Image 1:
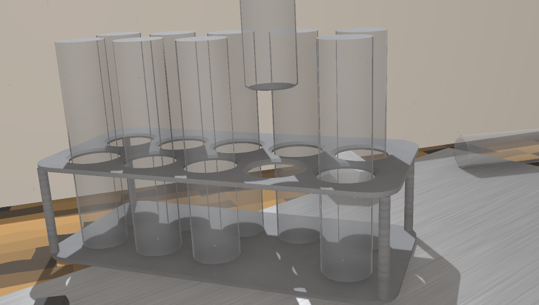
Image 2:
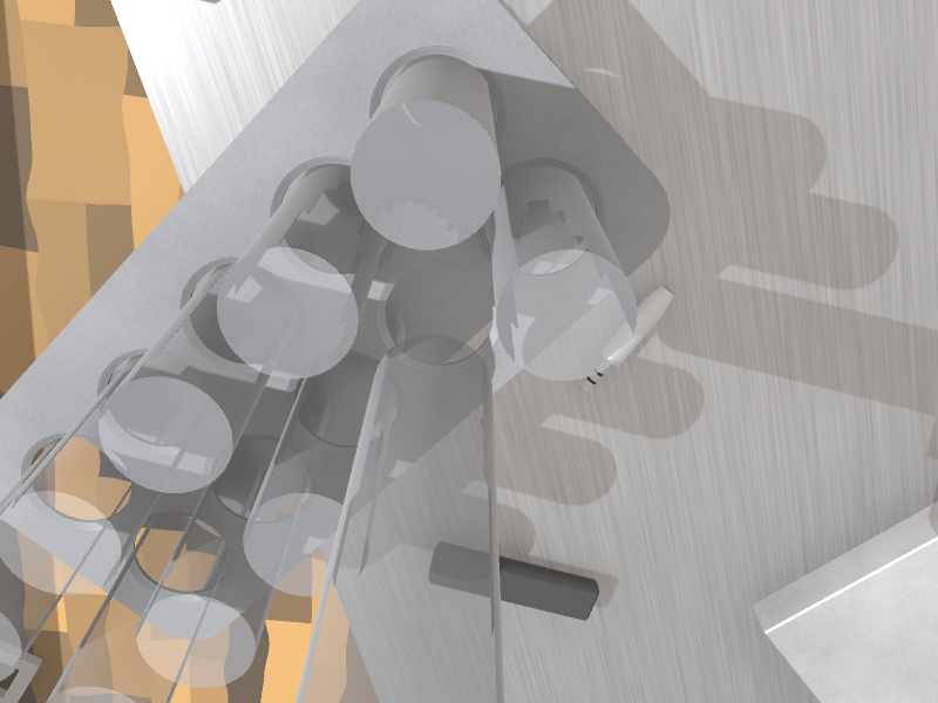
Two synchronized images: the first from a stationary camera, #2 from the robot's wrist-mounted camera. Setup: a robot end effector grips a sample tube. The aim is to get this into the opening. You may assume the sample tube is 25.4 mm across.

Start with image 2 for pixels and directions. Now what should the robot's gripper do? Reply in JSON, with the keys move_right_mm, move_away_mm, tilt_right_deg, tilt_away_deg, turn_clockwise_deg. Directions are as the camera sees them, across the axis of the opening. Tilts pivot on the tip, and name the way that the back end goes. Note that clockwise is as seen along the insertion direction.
{"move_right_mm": 0.0, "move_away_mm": -0.1, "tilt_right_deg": 0, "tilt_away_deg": 0, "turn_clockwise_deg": 0}
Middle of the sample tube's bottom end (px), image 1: (271, 86)
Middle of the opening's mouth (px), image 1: (275, 167)
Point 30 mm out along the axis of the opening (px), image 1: (272, 107)
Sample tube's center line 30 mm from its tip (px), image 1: (268, 21)
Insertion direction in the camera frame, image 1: [0.04, 0.96, 0.28]
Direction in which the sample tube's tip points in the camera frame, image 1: [0.05, 0.96, 0.27]
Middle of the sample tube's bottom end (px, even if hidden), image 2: (433, 387)
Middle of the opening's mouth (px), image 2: (438, 318)
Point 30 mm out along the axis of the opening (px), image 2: (434, 366)
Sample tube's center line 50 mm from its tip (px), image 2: (419, 521)
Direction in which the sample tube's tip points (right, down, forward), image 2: [0.01, -0.41, 0.91]
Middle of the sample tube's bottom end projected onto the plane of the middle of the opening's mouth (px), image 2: (438, 318)
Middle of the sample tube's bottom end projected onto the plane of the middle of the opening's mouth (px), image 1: (275, 167)
